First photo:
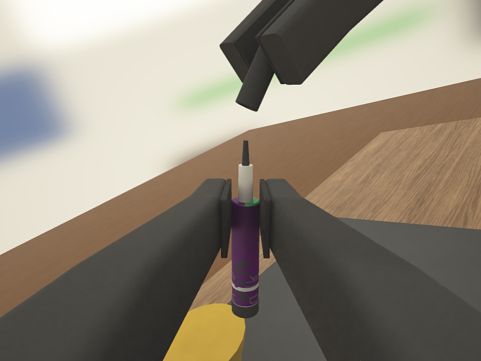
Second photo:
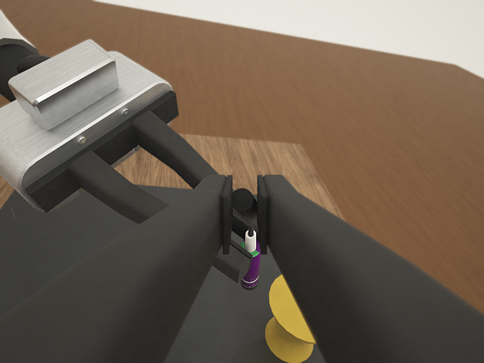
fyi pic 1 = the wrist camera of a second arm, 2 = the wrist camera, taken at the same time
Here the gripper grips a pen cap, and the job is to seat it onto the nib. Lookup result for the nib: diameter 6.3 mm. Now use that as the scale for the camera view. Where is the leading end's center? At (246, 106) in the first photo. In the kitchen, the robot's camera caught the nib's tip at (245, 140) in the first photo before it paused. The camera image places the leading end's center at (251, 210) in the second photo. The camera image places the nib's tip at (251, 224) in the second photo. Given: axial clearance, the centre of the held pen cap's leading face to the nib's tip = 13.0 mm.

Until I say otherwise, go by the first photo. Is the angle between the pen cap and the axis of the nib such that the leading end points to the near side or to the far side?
Near side
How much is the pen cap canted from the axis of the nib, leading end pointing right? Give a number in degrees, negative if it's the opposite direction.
-24
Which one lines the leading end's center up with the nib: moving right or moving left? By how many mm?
0.1 mm left
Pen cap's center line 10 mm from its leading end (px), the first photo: (256, 82)
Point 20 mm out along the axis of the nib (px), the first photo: (245, 87)
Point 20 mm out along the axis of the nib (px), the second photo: (251, 202)
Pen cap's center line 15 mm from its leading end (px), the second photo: (246, 205)
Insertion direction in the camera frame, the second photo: [0.01, 0.61, 0.79]
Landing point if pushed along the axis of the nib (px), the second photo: (250, 224)
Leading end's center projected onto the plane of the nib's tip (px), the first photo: (246, 140)
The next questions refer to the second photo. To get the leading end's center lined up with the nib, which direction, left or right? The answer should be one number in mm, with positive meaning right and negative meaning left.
0.2
